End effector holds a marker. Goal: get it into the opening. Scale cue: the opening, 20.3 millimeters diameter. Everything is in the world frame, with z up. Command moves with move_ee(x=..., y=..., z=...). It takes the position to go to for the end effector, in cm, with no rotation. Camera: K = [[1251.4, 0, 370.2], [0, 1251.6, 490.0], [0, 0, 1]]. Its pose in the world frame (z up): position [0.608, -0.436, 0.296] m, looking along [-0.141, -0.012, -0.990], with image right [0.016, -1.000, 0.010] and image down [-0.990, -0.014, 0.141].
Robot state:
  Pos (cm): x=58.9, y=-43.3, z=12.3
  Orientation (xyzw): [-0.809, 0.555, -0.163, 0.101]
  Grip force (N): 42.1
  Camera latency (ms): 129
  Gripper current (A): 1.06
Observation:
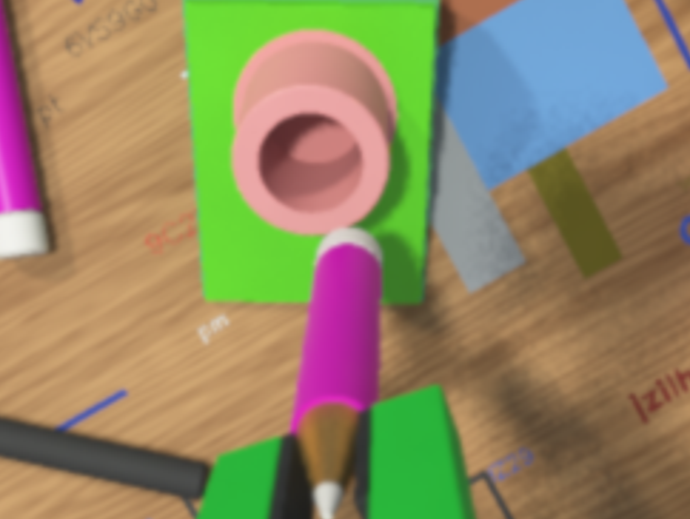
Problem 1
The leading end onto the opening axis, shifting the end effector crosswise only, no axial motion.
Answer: move_ee(x=60.0, y=-42.5, z=12.9)

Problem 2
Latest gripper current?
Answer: 1.06 A
